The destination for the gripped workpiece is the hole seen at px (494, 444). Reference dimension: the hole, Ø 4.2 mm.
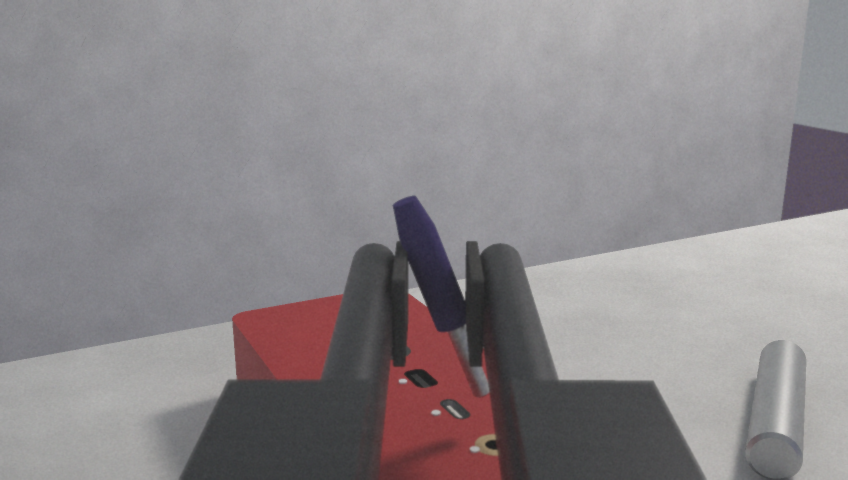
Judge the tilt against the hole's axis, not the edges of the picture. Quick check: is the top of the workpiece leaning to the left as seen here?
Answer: Yes.
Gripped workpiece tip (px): (482, 394)
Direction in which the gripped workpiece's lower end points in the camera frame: [0.36, 0.89, 0.28]
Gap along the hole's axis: 8.5 mm
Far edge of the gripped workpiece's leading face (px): (482, 390)

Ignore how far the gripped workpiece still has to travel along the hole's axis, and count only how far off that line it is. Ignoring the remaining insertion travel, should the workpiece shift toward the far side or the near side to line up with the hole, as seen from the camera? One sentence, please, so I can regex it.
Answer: It should shift toward the near side.

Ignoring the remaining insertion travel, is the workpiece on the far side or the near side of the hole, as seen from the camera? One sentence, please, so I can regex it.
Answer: It is on the far side.

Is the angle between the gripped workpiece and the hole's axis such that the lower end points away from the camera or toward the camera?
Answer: Away
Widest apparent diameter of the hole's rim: 20 px
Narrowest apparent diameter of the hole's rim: 10 px
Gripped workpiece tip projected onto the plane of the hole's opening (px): (481, 428)
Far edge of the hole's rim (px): (494, 439)
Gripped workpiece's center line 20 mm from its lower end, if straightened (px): (484, 308)
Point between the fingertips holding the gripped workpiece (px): (436, 279)
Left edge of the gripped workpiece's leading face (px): (476, 395)
